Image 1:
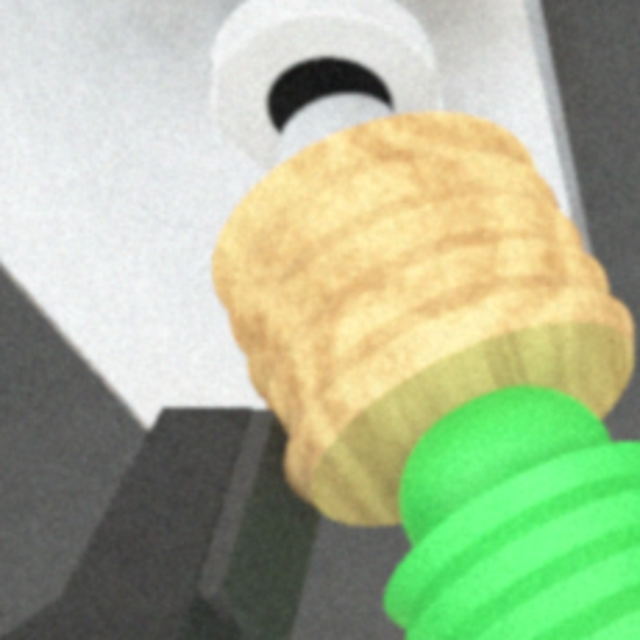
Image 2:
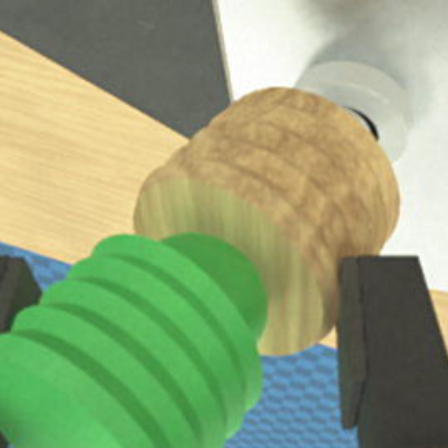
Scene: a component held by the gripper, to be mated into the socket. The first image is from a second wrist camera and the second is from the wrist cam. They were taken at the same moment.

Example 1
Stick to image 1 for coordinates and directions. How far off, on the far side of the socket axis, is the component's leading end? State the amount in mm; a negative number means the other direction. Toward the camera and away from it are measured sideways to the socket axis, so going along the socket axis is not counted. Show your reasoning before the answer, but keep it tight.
Image 1: tip at (337, 138), socket at (331, 107)
Image 2: tip at (340, 135), socket at (343, 133)
Let g be the gap along the axis, d the offset away from image 1's camera, and s the offset to the right in image 1
s ≈ 0.3 mm
In image 1 it looks 3.1 mm out along the axis: 0.6 g + 0.8 d = 3.1
In image 2 it looks 0.5 mm out along the axis: 0.71 g - 0.7 d - 0.02 s = 0.5
Solving: g = 2.6 mm, d = 1.9 mm
Answer: +1.9
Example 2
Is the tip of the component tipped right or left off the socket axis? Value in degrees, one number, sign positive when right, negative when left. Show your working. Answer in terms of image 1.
Tip at (337, 138)
50 mm back along its center line: (545, 555)
If it were straight, that would be at (379, 571)
The difference has a component of 173.9 px right
At about 13.12 px/mm, that's 173.9 / 13.12 = 13.3 mm
Its rear end leans asin(13.3 / 50) = 15° that way, so its tip points left
Answer: -15
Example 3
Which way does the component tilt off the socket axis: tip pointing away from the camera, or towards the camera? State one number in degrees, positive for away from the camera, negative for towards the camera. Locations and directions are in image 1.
-7
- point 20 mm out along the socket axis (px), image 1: (343, 241)
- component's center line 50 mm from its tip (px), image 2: (164, 340)
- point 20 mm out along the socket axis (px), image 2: (316, 219)
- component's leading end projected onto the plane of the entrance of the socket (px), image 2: (344, 125)
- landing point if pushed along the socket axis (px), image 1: (335, 122)
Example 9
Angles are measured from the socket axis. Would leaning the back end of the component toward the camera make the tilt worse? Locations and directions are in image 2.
Yes
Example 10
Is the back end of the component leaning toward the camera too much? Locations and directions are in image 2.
Yes
